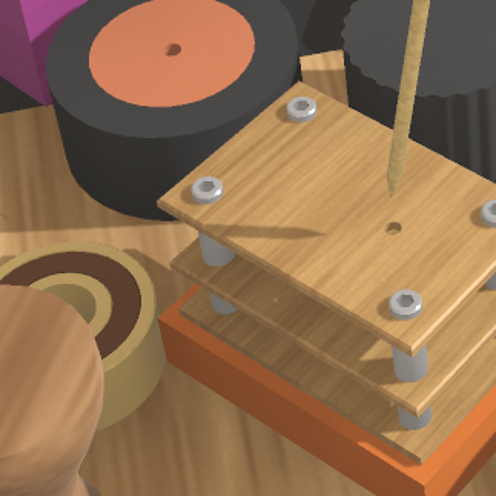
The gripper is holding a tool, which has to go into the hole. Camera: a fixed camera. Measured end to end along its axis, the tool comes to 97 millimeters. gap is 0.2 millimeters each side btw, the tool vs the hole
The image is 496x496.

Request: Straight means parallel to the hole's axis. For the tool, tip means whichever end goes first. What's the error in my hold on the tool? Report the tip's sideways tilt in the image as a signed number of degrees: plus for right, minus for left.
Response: -11.5°
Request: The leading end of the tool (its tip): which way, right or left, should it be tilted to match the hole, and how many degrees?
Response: Right, 11.5°
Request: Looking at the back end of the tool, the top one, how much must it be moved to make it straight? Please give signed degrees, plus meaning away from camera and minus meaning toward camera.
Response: -11.3°
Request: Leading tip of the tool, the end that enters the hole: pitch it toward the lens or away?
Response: Away
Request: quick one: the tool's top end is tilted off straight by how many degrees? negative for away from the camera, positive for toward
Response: -11.3°
